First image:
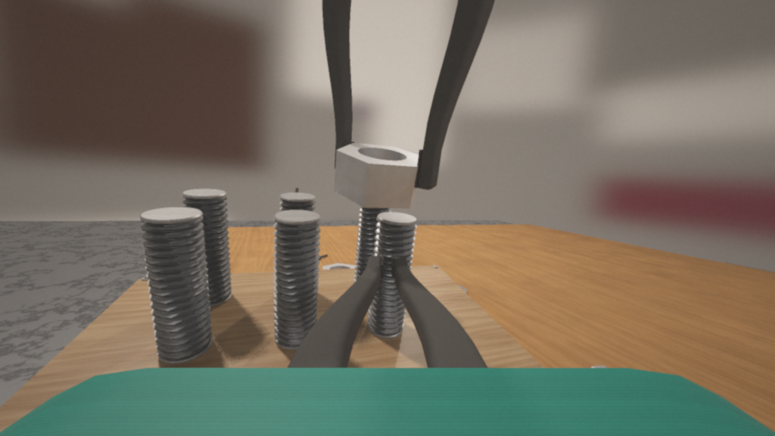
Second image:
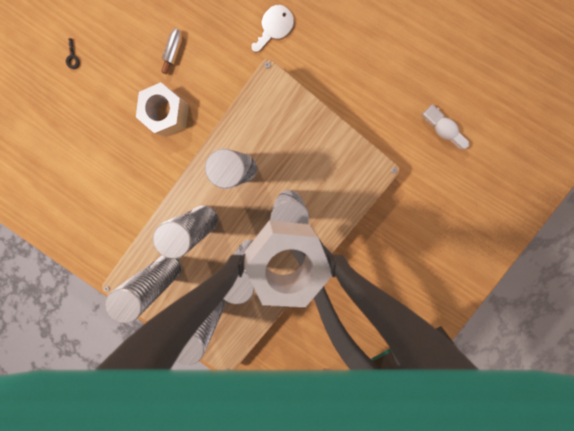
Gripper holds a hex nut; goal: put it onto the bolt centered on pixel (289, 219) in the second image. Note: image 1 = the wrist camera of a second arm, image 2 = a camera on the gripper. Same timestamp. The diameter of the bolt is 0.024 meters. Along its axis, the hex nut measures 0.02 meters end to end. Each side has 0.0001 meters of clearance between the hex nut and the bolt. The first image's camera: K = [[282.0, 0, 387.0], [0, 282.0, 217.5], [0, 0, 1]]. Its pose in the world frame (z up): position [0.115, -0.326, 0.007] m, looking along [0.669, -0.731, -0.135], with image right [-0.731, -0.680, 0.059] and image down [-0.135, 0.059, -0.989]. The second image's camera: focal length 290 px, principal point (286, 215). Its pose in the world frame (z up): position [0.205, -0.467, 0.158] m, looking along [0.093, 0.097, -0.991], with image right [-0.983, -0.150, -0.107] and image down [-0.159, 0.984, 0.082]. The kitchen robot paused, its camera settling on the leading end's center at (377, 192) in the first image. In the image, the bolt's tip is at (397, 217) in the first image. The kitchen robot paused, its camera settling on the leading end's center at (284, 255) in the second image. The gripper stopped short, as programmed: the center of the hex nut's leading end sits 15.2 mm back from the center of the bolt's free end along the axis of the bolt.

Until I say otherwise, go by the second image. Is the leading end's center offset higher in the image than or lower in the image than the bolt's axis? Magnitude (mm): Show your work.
Leading end at (284, 255), bolt at (289, 219)
Gap along the axis ≈ 15.2 mm
Pushed straight on, it lands at (284, 247)
Its miss has a component of 28.1 px toward the bottom of the picture
Scale that way ≈ 1.61 px/mm
Offset = 28.1 / 1.61 = 17.5 mm
Final answer: 17.5 mm lower
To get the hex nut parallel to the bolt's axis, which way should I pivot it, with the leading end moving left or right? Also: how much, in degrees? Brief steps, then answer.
Leading end at (284, 255)
20 mm back along its center line: (289, 271)
If it were straight, that would be at (284, 267)
The difference has a component of 5.6 px right
At about 2.03 px/mm, that's 5.6 / 2.03 = 2.8 mm
Its rear end leans asin(2.8 / 20) = 8° that way, so its leading end points left
Final answer: 8 degrees right
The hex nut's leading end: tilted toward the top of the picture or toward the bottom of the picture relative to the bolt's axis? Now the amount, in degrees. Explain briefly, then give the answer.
Leading end at (284, 255)
20 mm back along its center line: (289, 271)
If it were straight, that would be at (284, 267)
The difference has a component of 4.6 px toward the bottom of the picture
At about 1.94 px/mm, that's 4.6 / 1.94 = 2.4 mm
Its rear end leans asin(2.4 / 20) = 7° that way, so its leading end points toward the top of the picture
Final answer: 7 degrees up
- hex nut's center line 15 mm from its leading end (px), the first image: (381, 164)
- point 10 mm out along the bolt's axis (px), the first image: (399, 200)
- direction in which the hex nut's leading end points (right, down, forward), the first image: [-0.14, 0.89, 0.43]
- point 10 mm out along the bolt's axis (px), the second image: (290, 222)
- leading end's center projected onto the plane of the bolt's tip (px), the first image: (374, 220)
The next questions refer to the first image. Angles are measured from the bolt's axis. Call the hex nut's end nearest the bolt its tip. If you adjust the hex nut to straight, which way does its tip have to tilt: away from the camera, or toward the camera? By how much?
Toward the camera, 10 degrees
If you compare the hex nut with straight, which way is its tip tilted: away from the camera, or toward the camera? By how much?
Away from the camera, 10 degrees
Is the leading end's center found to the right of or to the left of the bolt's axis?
left
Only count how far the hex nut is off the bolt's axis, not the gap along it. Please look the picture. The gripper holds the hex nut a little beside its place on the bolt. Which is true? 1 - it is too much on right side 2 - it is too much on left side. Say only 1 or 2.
2
